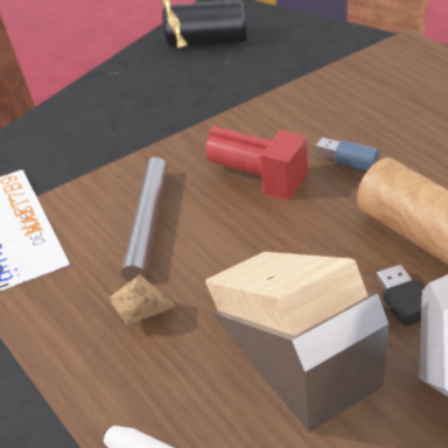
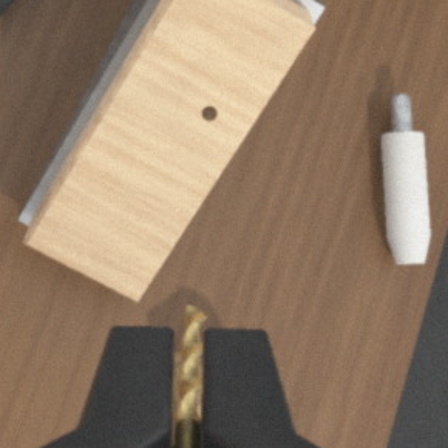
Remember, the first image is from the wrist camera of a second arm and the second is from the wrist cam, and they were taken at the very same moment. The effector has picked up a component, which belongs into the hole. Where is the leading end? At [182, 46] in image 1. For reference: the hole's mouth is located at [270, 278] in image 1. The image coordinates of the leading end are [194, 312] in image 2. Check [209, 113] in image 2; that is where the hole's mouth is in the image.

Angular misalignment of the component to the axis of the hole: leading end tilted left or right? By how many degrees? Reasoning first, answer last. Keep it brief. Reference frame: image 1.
Leading end at [182, 46]
10 mm back along its center line: [171, 15]
If it were straight, that would be at [170, 15]
The difference has a component of 0.9 px right
At about 3.05 px/mm, that's 0.9 / 3.05 = 0.3 mm
Its rear end leans asin(0.3 / 10) = 2° that way, so its leading end points left
=> left, 2 degrees
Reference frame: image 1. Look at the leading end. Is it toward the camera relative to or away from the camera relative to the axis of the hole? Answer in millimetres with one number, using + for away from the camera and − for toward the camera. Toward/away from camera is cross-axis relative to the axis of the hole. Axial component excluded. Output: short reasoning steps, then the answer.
Image 1: leading end at [182, 46], hole at [270, 278]
Image 2: leading end at [194, 312], hole at [209, 113]
Let g be the gap along the axis, d the offset away from image 1's camera, and s the offset to the right in image 1
s ≈ 2.1 mm
In image 1 it looks 82.2 mm out along the axis: 0.98 g + 0.22 d = 82.2
In image 2 it looks -2.7 mm across the axis (right is positive): -0.79 d - 0.62 s = -2.7
Solving: g = 83.5 mm, d = 1.8 mm
=> 1.8
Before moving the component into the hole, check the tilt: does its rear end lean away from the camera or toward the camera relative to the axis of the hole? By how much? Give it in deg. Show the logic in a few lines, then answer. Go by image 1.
Leading end at [182, 46]
10 mm back along its center line: [171, 15]
If it were straight, that would be at [170, 15]
The difference has a component of 0.0 px away from the camera
At about 0.54 px/mm, that's 0.0 / 0.54 = 0.0 mm
Its rear end leans asin(0.0 / 10) = 0° that way
=> 0 degrees
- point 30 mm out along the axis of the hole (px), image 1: [239, 201]
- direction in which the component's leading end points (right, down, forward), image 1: [0.32, 0.90, 0.30]
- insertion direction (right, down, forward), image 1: [0.34, 0.89, 0.30]
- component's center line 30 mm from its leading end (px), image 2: [187, 438]
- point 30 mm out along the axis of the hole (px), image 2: [210, 168]
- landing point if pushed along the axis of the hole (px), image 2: [197, 111]
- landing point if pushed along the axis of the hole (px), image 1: [275, 274]
